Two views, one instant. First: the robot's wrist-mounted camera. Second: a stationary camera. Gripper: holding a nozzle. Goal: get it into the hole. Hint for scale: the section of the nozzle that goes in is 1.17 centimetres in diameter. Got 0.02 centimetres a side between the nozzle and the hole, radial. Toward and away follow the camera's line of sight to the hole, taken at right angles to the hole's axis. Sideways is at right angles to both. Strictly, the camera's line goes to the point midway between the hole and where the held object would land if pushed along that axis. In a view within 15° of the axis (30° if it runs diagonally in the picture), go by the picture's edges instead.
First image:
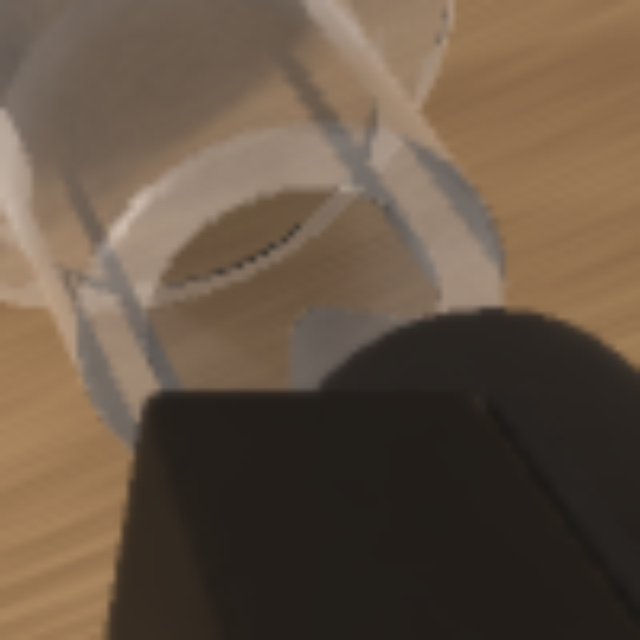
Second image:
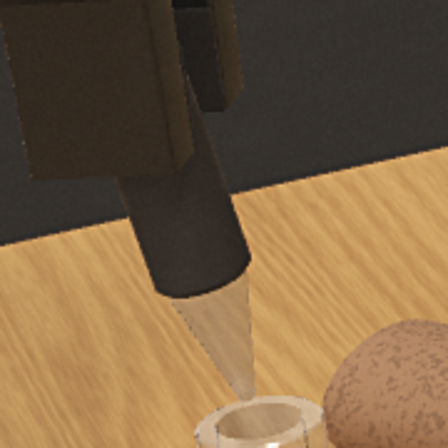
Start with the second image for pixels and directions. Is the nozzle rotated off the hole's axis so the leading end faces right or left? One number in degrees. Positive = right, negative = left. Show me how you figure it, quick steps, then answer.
Leading end at [248, 398]
30 mm back along its center line: [178, 202]
If it were straight, that would be at [216, 195]
The difference has a component of 38.6 px left
At about 7.43 px/mm, that's 38.6 / 7.43 = 5.2 mm
Its tail end leans asin(5.2 / 30) = 10° that way, so its leading end points right
Answer: +10
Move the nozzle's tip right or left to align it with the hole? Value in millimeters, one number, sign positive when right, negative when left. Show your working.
Leading end at [248, 398], hole at [259, 421]
Gap along the axis ≈ 3.4 mm
Pushed straight in, it lands at [251, 420]
Its miss has a component of 7.3 px left
Scale that way ≈ 7.29 px/mm
Offset = 7.3 / 7.29 = 1.0 mm
Answer: +1.0
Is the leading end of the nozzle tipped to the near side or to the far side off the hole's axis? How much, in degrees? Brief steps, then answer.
If it were straight, the nozzle would be seen about 67° from end-on
It's seen about 70° from end-on
Its tail end leans 70 - 67 = 3° to the far side, so its leading end points to the near side
Answer: near side, 3 degrees
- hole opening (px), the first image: [291, 318]
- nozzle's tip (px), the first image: [321, 332]
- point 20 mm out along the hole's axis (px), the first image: [434, 564]
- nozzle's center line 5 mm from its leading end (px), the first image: [355, 369]
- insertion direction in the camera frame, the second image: [0.11, 0.93, 0.35]
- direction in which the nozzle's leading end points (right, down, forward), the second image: [0.29, 0.90, 0.33]
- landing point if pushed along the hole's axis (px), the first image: [299, 295]
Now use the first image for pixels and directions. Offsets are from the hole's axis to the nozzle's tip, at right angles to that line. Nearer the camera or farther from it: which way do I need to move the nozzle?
Farther from it.
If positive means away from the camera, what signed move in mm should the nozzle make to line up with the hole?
+0.8 mm
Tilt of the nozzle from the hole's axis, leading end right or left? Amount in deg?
left, 4 degrees
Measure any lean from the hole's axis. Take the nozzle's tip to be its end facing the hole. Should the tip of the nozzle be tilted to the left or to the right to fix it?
The tip should be tilted to the right.
